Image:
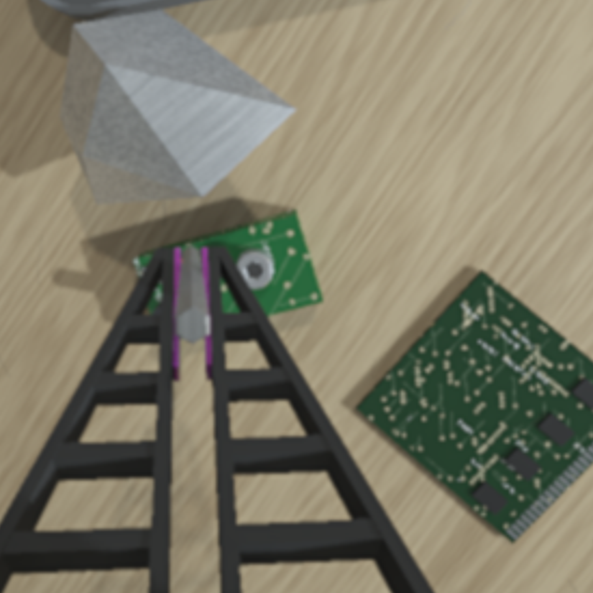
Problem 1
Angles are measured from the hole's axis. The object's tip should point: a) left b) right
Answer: b

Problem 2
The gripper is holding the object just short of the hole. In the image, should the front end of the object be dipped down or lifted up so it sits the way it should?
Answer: up

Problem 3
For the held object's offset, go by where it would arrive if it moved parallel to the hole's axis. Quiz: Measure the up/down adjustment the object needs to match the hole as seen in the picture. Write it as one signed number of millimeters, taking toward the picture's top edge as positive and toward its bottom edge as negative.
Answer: -9 mm

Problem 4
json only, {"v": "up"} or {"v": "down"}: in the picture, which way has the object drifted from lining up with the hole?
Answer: {"v": "up"}

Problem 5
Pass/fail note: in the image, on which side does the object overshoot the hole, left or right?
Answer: Left
